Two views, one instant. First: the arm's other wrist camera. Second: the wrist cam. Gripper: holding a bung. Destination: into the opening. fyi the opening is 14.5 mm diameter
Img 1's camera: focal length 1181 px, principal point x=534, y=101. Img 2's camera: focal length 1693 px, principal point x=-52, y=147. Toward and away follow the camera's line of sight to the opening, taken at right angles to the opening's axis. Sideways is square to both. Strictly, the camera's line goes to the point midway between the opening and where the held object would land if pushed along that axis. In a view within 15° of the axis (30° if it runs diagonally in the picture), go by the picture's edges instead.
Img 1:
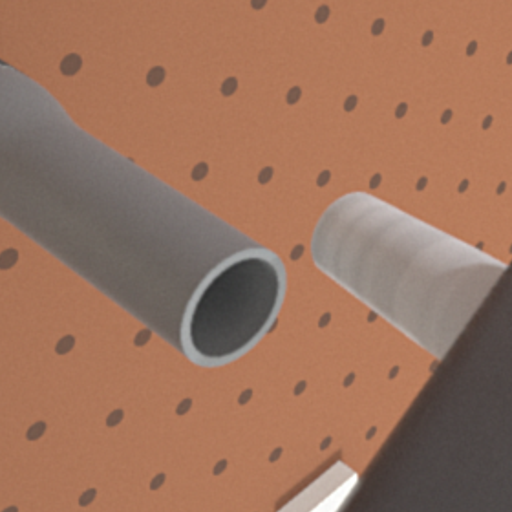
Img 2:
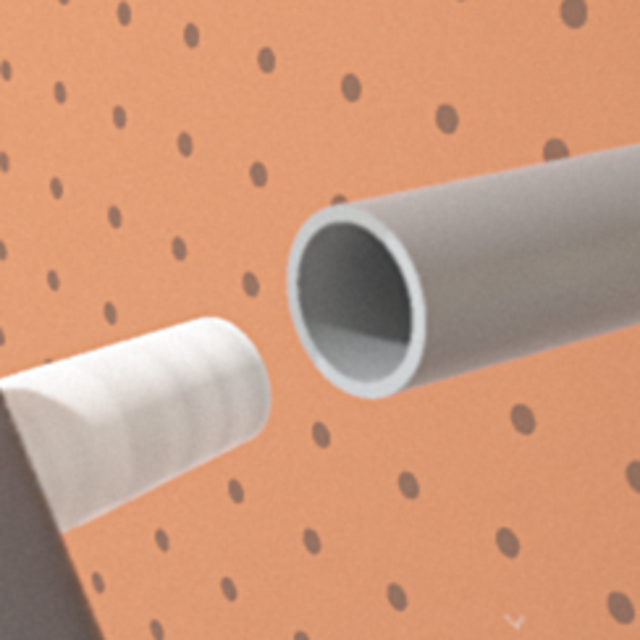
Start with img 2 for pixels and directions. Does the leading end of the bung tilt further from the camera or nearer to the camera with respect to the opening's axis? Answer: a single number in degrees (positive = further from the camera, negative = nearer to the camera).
5.4
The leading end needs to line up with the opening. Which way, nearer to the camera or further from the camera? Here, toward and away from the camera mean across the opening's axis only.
Nearer
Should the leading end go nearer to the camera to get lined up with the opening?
Yes
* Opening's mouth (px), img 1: x=235, y=307
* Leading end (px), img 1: x=347, y=233
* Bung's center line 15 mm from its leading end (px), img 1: x=417, y=277
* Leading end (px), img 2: x=222, y=379
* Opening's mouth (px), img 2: x=352, y=301
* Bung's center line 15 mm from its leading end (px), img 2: x=107, y=425
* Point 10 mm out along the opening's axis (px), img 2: x=265, y=323
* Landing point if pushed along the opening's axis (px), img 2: x=247, y=373
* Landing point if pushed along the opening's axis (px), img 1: x=332, y=224
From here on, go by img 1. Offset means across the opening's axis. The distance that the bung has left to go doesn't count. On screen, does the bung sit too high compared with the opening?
Yes
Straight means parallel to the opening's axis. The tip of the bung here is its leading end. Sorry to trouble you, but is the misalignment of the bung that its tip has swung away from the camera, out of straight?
Yes
